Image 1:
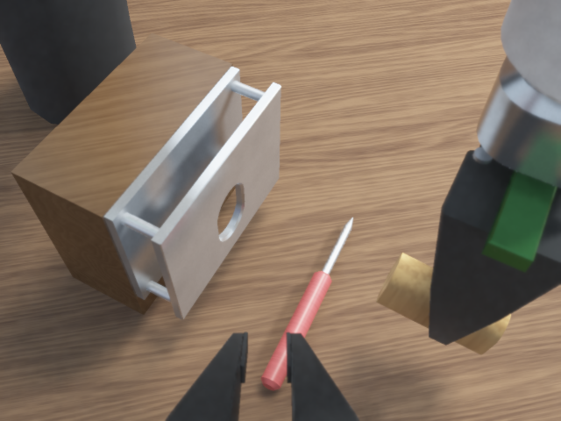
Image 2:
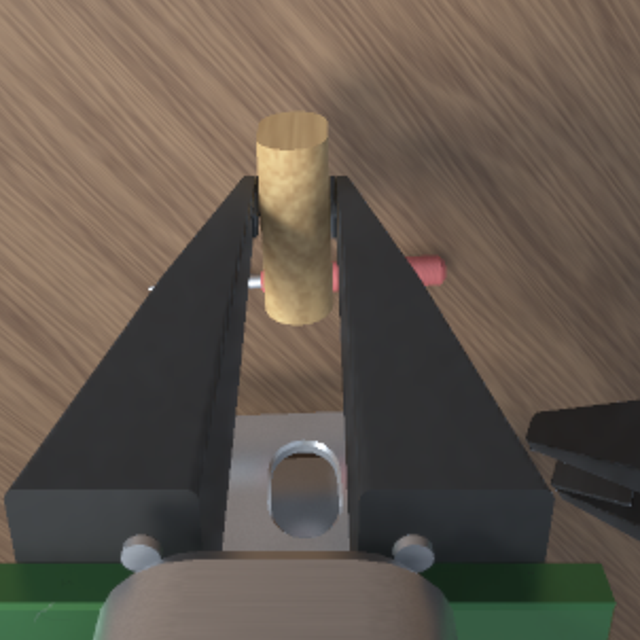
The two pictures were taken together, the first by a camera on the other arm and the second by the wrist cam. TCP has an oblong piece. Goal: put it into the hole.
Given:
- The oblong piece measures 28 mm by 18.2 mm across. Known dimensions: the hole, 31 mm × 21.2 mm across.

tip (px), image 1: (388, 277)
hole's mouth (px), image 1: (231, 212)
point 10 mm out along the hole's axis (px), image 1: (250, 221)
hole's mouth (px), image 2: (304, 485)
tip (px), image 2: (299, 293)
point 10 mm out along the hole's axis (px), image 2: (304, 462)
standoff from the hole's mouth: 76.3 mm
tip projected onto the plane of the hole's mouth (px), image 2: (301, 496)
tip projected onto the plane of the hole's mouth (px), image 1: (232, 206)
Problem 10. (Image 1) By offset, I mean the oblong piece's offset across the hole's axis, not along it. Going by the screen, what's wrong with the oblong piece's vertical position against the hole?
It's high
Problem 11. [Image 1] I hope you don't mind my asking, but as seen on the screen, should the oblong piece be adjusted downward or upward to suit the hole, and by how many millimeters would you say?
Downward, 2.8 mm
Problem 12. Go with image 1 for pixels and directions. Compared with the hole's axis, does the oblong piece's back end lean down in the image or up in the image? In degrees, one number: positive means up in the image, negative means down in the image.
-2
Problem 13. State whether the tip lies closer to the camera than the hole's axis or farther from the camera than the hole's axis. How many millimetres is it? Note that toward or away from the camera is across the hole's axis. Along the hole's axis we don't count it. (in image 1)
2.4 mm closer
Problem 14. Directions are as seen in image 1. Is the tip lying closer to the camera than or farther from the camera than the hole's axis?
closer
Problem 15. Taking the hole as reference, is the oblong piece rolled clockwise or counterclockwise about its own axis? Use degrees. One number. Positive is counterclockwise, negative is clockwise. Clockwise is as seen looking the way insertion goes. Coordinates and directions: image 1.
-3
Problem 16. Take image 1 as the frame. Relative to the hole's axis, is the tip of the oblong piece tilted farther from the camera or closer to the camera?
closer
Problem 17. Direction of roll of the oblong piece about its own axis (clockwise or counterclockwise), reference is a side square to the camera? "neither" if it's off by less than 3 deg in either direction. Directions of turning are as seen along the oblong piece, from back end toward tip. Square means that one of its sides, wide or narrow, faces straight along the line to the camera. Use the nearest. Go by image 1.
clockwise
